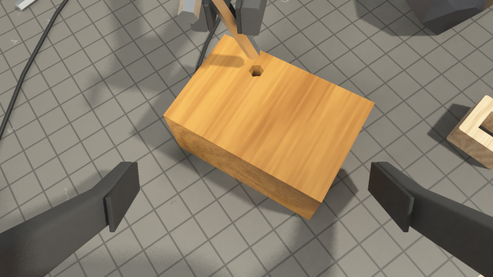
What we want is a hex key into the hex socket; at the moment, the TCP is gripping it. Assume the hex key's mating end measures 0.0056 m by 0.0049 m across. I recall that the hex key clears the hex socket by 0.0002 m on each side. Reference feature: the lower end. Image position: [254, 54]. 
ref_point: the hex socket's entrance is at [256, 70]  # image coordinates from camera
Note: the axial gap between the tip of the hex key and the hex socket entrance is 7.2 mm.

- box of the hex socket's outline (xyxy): [249, 65, 263, 76]
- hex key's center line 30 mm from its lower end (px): [221, 4]
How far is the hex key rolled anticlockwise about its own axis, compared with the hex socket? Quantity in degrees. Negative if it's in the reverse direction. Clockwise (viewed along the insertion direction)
+23
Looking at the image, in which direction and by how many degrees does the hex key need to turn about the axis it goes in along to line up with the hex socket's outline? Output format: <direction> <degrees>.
clockwise 23
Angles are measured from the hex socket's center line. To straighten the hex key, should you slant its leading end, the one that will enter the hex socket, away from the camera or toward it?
toward
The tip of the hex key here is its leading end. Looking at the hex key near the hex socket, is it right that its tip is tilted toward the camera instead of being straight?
No
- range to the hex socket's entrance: 14.7 cm
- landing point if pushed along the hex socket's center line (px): [254, 65]
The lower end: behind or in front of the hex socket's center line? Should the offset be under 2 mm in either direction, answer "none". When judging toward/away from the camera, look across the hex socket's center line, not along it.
behind
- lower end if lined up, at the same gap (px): [256, 59]
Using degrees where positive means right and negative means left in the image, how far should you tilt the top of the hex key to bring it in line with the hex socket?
20°
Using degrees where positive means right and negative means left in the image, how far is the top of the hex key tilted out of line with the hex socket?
-20°
